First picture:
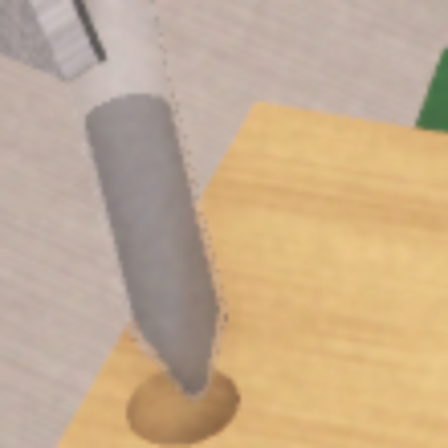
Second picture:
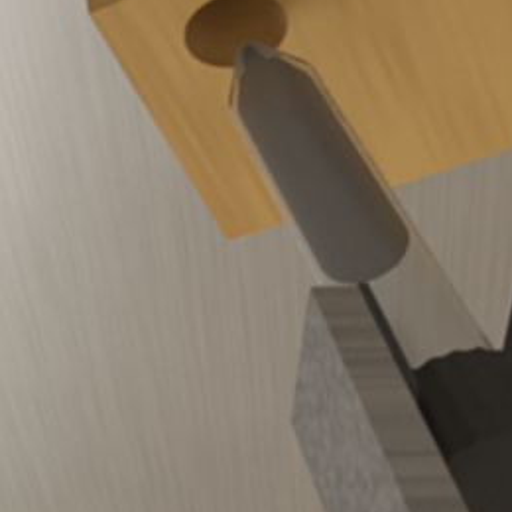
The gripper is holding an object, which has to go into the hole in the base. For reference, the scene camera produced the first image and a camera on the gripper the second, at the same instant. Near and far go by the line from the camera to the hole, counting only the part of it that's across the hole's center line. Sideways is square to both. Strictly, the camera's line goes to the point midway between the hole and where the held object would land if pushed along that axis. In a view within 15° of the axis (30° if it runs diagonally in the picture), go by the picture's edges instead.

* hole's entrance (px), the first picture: (182, 405)
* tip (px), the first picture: (196, 393)
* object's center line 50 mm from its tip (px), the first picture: (104, 19)
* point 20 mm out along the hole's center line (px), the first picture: (151, 282)
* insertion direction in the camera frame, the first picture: [0.00, 0.69, 0.73]
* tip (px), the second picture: (247, 49)
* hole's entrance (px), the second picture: (236, 30)
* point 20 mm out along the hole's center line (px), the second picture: (268, 149)
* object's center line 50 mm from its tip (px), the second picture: (414, 336)
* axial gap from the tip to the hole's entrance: 1.9 mm
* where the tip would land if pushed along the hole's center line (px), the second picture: (244, 38)
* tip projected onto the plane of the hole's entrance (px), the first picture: (199, 405)
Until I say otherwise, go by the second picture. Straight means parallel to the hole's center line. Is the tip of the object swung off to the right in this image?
No.
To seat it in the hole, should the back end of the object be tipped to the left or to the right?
left
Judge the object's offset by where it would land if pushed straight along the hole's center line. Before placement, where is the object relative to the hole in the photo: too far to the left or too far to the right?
It's too far to the right.
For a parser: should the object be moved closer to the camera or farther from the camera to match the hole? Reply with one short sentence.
It should be moved closer to the camera.
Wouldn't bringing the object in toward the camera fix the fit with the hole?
Yes
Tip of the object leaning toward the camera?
No
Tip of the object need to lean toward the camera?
Yes
